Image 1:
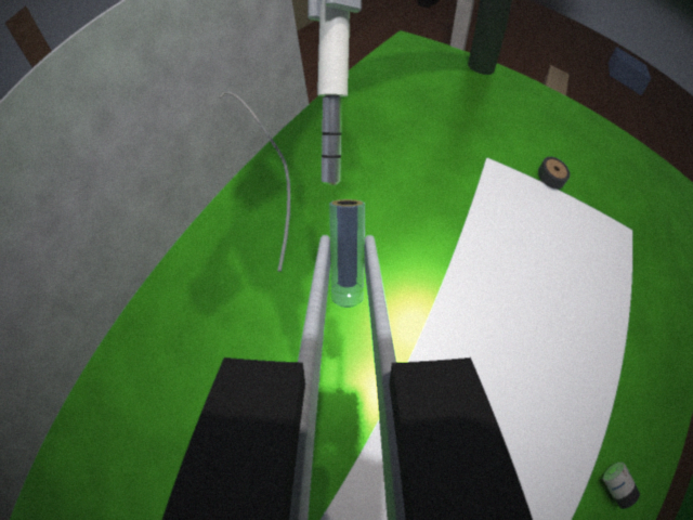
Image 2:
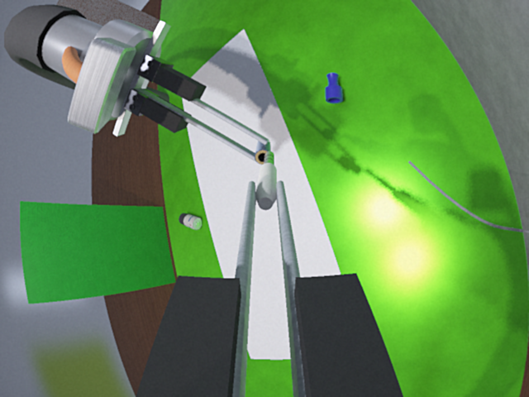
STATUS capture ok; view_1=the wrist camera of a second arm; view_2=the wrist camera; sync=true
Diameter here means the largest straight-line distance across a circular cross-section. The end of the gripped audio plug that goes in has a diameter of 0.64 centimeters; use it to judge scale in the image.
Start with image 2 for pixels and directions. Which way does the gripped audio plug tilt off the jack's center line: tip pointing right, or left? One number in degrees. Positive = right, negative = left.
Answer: +1.7
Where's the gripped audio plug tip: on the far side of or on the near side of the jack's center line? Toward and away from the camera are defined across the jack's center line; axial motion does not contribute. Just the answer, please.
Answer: near side
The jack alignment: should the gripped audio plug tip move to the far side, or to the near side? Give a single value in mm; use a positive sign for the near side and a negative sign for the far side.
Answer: -3.8
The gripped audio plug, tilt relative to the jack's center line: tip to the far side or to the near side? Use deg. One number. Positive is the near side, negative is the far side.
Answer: +0.7
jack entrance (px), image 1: [347, 202]
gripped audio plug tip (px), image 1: [330, 183]
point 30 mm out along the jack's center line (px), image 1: [347, 113]
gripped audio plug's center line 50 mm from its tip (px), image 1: [334, 38]
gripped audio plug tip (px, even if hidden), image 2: [269, 155]
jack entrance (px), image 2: [262, 157]
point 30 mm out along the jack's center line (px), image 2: [261, 172]
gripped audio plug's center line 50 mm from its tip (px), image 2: [267, 185]
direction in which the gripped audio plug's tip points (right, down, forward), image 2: [0.04, -0.41, 0.91]
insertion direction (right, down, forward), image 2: [0.01, -0.40, 0.92]
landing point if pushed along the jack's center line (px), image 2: [269, 152]
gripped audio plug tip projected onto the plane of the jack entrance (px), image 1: [331, 201]
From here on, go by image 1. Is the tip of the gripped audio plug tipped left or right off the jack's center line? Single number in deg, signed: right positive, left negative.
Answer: -1.4
